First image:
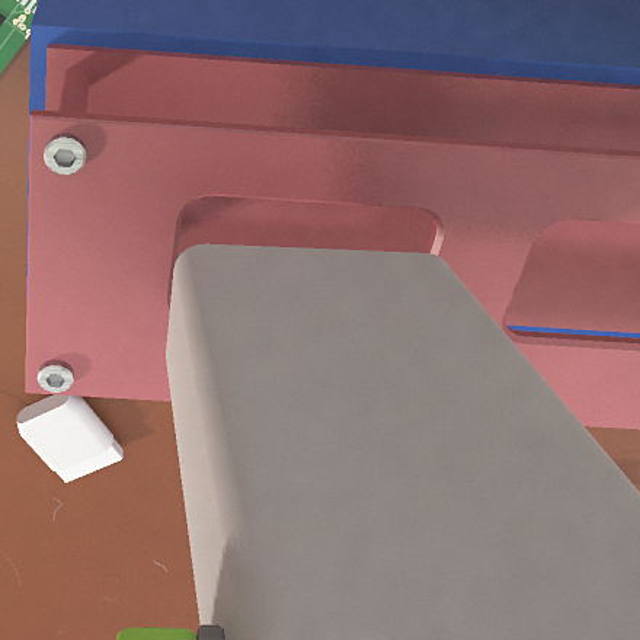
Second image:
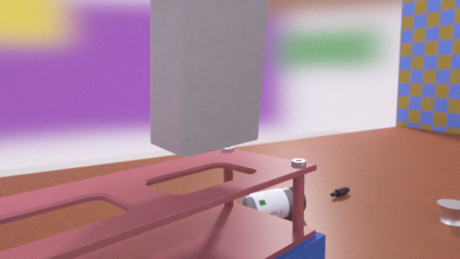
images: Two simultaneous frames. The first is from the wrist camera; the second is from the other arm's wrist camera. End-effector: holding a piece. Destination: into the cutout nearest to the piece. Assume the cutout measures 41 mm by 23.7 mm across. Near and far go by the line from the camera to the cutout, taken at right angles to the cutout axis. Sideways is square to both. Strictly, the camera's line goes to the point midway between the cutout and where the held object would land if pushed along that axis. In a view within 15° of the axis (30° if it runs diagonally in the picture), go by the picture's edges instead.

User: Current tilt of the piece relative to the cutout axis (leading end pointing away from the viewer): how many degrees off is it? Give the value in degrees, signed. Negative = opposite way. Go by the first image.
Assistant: 6

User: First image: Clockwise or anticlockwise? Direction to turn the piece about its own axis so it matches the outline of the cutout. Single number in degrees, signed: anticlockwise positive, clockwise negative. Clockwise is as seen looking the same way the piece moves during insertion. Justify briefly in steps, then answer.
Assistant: Across its leading end, its midline runs from (169, 313) to (438, 323)
Matched to the cutout, that would run from (169, 311) to (438, 325)
So it's rolled about 1° anticlockwise
So: -1

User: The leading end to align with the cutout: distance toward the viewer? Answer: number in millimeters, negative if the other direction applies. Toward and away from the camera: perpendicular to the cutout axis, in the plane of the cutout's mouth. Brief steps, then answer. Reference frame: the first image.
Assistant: The first image: leading end at (305, 318), cutout at (301, 267)
The second image: leading end at (206, 140), cutout at (202, 176)
Let g be the gap along the axis, d the offset away from the first image's camera, and s the offset to the right in the first image
s ≈ -1.9 mm
In the first image it looks 7.2 mm out along the axis: 0.59 g + 0.8 d + 0.01 s = 7.2
In the second image it looks 13.9 mm out along the axis: 0.96 g + 0.12 d - 0.25 s = 13.9
Solving: g = 14.2 mm, d = -1.4 mm
So: -1.4

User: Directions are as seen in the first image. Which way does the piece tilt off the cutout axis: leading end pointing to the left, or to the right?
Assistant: Left
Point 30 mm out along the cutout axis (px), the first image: (344, 398)
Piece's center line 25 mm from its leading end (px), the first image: (353, 427)
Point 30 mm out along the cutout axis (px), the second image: (199, 99)
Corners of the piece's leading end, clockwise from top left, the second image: (146, 141), (222, 126), (262, 138), (184, 158)
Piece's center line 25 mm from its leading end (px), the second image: (209, 75)
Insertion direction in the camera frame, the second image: [0.02, 0.99, 0.15]
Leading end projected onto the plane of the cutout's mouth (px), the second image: (207, 175)
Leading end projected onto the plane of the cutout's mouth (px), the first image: (288, 263)

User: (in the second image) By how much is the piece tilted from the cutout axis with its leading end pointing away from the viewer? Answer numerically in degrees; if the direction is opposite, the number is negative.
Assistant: 6

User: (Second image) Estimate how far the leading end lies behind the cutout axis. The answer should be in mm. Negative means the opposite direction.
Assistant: 1.0

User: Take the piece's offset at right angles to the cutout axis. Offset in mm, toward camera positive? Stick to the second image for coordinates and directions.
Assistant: -1.0 mm
